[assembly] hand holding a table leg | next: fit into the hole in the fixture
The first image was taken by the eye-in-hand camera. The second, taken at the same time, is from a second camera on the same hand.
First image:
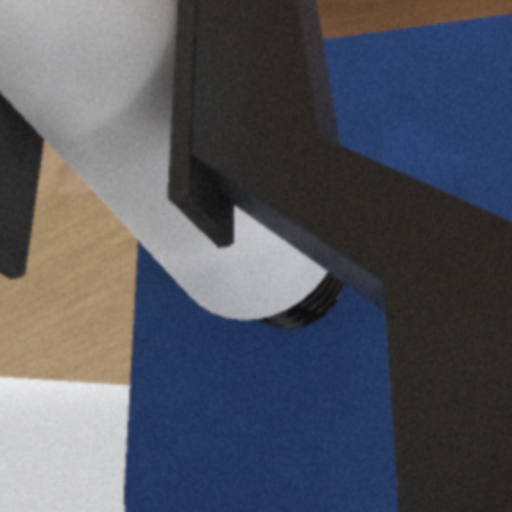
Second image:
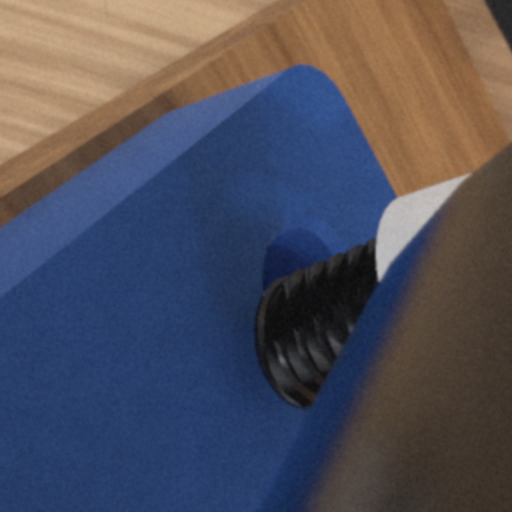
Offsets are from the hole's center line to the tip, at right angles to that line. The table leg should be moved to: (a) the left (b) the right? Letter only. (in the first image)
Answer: a

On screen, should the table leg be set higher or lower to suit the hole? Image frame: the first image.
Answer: higher

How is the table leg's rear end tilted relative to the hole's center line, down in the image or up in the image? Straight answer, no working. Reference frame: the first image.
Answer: up

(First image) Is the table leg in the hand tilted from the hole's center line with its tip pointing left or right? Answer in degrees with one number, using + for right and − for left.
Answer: 3.9

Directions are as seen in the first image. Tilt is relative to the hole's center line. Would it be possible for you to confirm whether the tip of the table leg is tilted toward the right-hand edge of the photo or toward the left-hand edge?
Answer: It is tilted toward the right-hand edge.
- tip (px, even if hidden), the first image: (295, 275)
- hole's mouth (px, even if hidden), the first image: (300, 204)
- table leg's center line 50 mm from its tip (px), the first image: (153, 114)
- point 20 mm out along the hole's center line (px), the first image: (270, 152)
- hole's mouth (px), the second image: (314, 288)
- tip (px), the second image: (298, 341)
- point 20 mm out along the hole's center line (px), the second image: (450, 245)
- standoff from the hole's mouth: 3.9 mm
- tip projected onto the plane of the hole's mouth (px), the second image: (269, 350)
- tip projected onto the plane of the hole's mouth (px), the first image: (300, 282)
